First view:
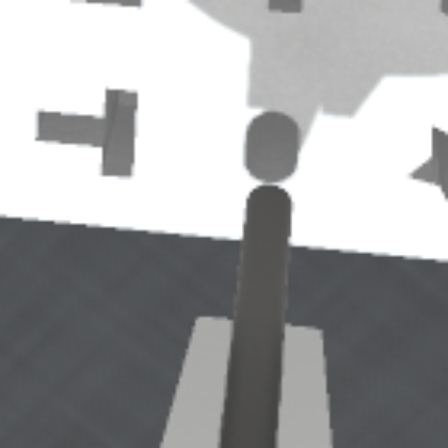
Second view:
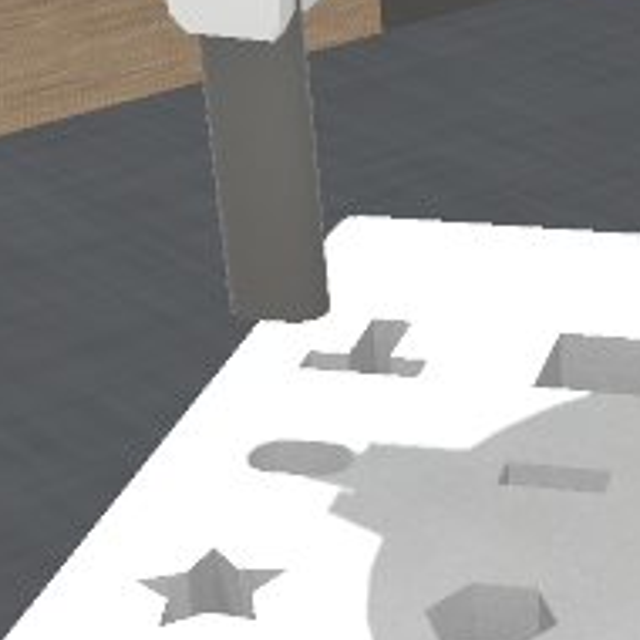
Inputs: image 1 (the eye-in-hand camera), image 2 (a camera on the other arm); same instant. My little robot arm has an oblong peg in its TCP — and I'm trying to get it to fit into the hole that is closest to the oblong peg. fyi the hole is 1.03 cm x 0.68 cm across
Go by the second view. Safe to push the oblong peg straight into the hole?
Yes. It's lined up and straight, so slide it straight in.
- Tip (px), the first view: (268, 217)
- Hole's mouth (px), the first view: (271, 148)
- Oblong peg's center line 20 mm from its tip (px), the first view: (259, 317)
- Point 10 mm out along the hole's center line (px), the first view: (267, 191)
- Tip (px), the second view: (280, 308)
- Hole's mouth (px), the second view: (301, 455)
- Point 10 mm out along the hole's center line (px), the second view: (291, 359)
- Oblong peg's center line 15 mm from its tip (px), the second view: (263, 149)
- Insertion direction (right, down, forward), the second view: [0.02, 0.85, 0.53]
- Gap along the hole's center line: 15.2 mm
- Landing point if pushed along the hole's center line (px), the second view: (296, 456)
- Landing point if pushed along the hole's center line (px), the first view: (274, 151)
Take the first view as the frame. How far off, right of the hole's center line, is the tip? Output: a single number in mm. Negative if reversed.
0.3
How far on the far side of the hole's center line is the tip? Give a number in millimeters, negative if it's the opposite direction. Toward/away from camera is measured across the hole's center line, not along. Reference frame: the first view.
0.3
